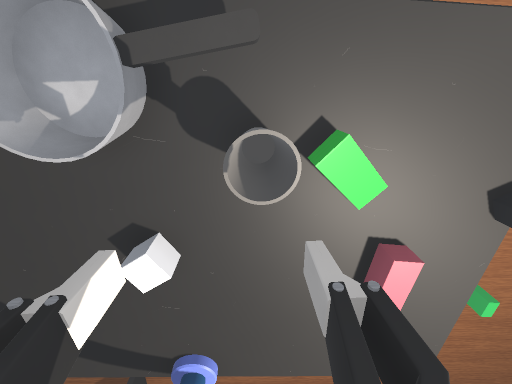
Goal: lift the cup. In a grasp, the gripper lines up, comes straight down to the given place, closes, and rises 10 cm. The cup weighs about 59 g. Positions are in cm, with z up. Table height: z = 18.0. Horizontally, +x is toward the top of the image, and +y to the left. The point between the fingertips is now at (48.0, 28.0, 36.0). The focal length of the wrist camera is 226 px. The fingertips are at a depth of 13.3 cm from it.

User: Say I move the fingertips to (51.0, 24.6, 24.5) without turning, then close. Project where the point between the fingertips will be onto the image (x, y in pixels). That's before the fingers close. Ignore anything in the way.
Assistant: (260, 160)

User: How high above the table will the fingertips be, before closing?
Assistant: 6.5 cm

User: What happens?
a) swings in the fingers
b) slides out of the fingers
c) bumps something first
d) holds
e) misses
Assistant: d

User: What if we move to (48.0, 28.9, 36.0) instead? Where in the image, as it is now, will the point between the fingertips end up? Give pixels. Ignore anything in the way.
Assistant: (197, 262)

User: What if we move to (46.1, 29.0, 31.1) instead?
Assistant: (210, 240)

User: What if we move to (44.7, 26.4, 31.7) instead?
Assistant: (243, 258)

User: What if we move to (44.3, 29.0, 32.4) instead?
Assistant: (210, 268)

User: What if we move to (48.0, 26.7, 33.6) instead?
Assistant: (236, 237)

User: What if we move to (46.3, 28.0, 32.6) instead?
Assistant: (221, 249)

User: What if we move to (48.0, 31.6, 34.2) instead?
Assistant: (161, 244)

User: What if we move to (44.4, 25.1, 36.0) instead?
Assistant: (260, 304)
